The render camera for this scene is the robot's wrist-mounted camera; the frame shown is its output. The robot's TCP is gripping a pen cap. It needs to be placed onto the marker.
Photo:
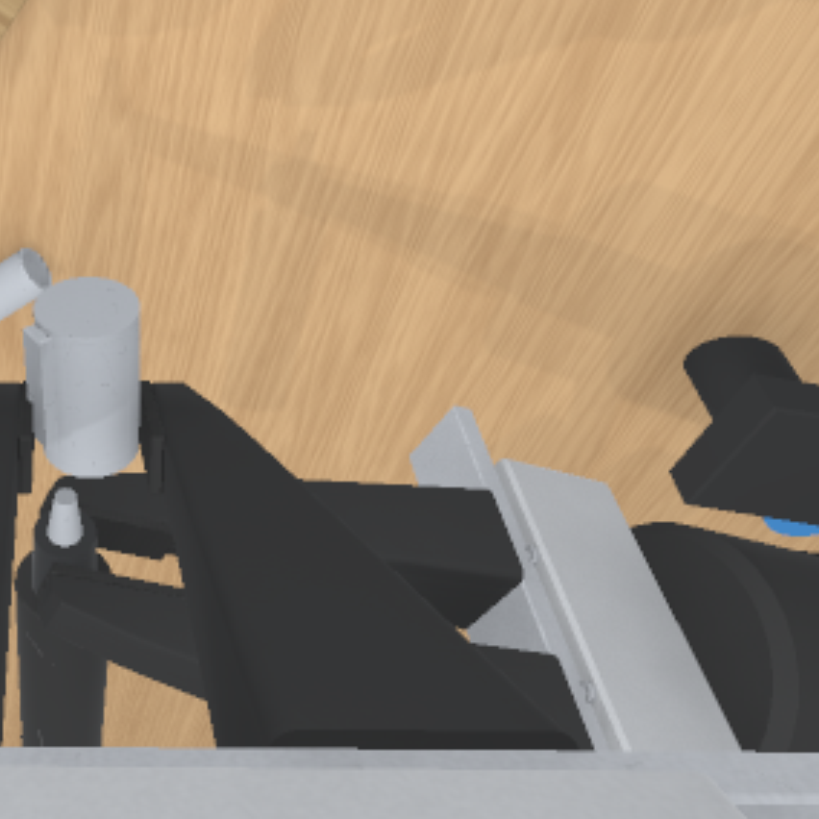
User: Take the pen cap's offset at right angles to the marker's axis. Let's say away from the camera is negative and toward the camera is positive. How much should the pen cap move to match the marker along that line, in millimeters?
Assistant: +7.1 mm
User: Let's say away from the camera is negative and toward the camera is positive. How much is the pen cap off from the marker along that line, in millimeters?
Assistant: -7.1 mm
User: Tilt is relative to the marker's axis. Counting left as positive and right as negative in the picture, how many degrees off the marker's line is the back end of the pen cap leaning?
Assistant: 3°
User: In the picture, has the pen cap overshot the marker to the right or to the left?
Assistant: It has overshot to the right.
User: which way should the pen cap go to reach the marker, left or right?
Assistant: left
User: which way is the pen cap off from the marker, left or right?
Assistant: right
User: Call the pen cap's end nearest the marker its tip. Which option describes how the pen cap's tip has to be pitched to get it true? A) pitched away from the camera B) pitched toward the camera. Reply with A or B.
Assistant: A
